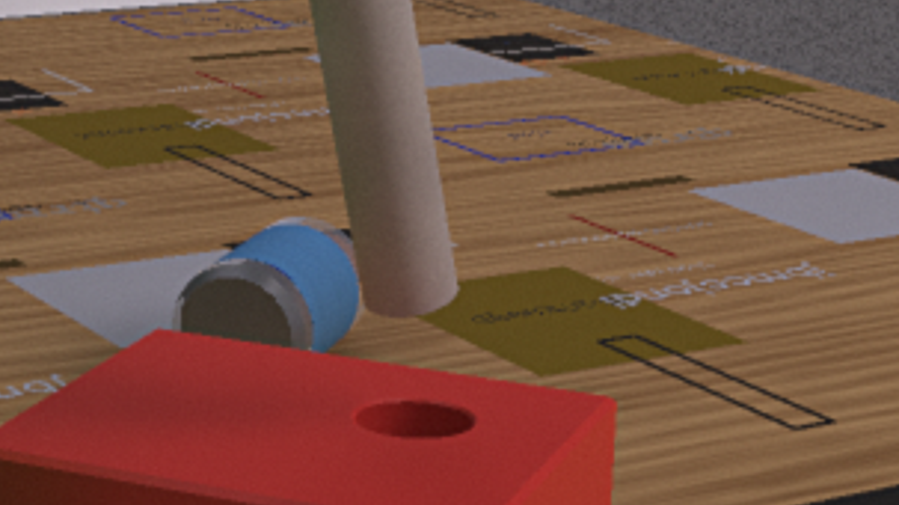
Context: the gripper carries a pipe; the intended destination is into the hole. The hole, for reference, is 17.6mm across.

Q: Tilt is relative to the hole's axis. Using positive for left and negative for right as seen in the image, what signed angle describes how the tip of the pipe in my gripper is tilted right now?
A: -11°
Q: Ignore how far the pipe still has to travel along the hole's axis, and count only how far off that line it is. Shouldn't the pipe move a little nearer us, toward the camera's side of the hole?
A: No
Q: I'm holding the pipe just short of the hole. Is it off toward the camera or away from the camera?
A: It's off toward the camera.
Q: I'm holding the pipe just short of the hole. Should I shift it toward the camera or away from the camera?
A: I should shift it away from the camera.
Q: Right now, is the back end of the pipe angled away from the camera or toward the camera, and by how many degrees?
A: Toward the camera, 12 degrees
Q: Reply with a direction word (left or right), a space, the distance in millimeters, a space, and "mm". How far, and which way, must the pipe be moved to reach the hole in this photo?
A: right 1.2 mm
